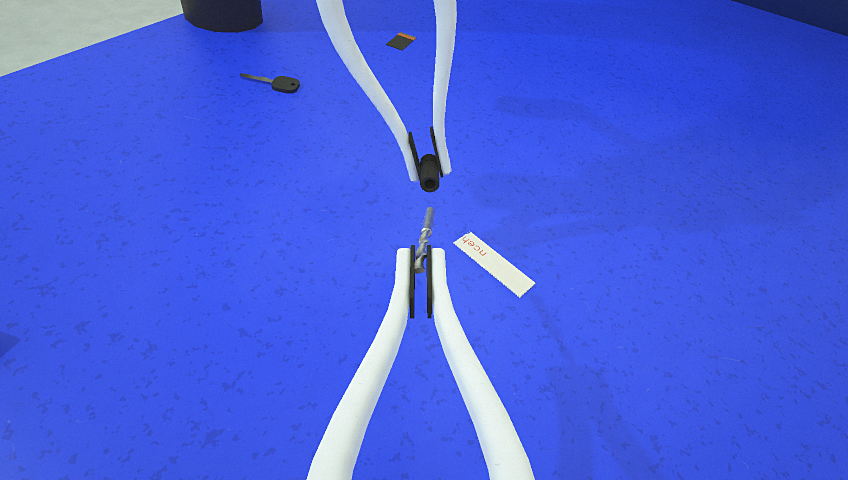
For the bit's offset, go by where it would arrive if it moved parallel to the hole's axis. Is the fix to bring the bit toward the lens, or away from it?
Away from the lens, 3.7 mm.

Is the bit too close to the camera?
Yes.

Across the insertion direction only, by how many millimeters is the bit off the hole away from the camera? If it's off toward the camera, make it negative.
-3.7 mm

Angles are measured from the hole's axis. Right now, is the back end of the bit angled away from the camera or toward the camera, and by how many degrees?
Toward the camera, 17.2 degrees

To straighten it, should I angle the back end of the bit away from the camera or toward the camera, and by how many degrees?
Away from the camera, 17.2 degrees

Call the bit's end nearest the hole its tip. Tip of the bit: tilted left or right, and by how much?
Right by 4.5°
